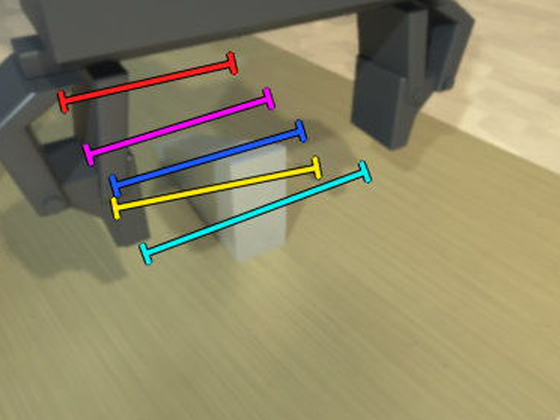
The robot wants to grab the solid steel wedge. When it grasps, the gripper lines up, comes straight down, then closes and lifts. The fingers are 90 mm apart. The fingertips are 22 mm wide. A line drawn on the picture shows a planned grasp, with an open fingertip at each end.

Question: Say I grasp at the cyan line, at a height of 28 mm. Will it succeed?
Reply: Yes
